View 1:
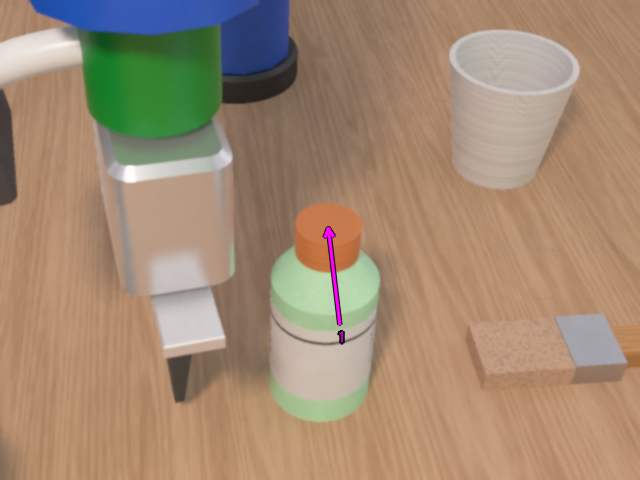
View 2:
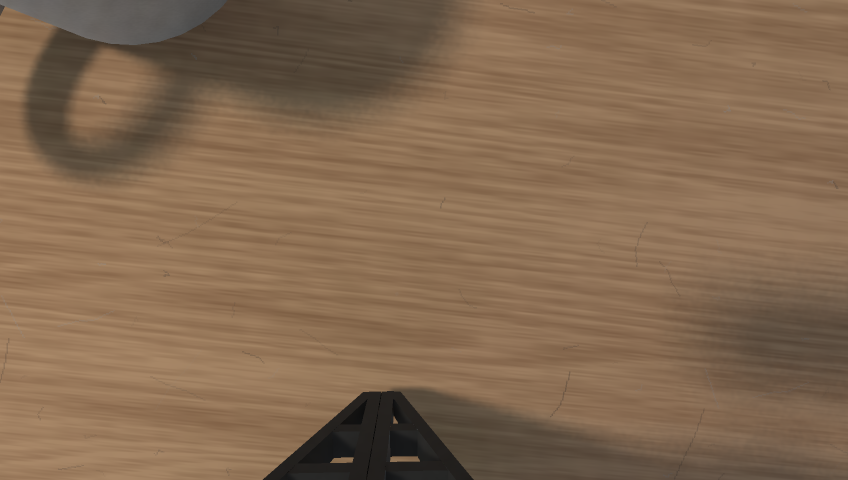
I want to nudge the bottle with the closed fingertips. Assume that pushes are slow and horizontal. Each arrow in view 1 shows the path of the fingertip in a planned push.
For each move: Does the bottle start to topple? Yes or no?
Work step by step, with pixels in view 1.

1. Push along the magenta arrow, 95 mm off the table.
Center of mass: [322, 320]
Path: [339, 324] to [328, 228]
The push is 95 mm up, and the edge of the base is 24 mm past the center of mass.
Tipping takes table friction over about 0.3, and most tables have more.
Answer: Yes
